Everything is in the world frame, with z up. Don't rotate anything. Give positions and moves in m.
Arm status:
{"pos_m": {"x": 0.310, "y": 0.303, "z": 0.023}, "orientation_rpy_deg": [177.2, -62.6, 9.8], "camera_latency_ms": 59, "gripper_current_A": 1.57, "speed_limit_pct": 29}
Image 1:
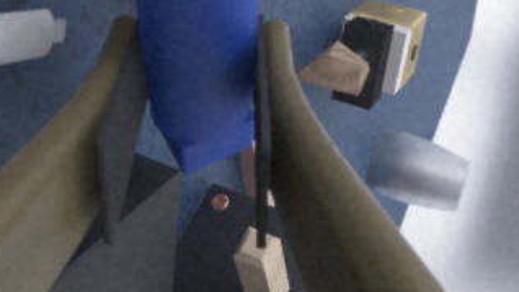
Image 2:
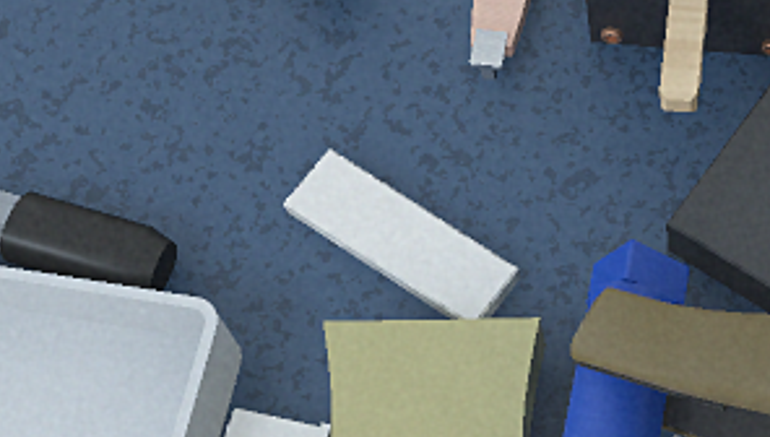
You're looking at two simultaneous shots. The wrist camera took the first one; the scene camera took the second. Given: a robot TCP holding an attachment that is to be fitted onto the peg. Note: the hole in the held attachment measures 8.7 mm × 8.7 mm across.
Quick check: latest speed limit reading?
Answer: 29%
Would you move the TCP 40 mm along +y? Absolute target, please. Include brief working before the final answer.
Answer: Now at {"x": 0.310, "y": 0.303, "z": 0.023}
Move by {"x": 0.000, "y": 0.040, "z": 0.000}
x: 0.310 + 0.000 = 0.310
y: 0.303 + 0.040 = 0.343
z: 0.023 + 0.000 = 0.023
=> {"x": 0.310, "y": 0.343, "z": 0.023}
